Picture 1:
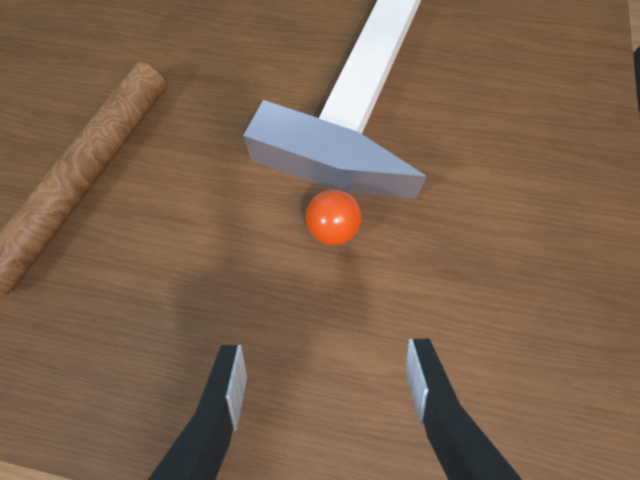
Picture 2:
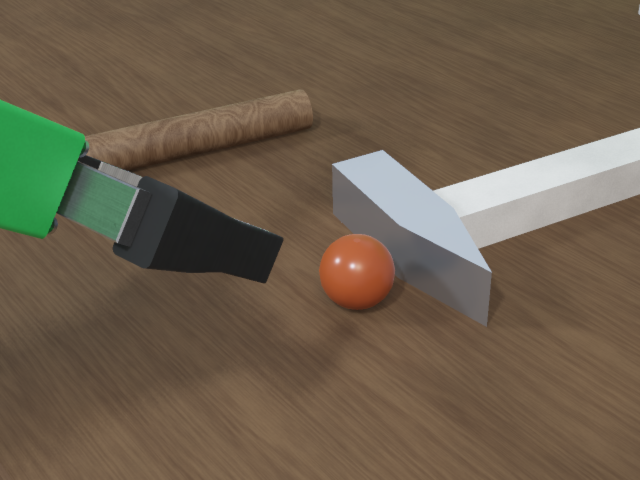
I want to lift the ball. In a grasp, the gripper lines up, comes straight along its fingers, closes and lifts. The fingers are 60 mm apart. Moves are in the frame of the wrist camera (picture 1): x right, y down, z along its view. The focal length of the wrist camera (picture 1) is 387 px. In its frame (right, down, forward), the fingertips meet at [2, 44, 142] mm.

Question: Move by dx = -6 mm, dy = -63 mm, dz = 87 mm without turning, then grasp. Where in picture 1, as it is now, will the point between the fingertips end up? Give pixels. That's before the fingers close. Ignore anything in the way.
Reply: [313, 207]

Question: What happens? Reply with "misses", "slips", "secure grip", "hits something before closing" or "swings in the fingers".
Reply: secure grip
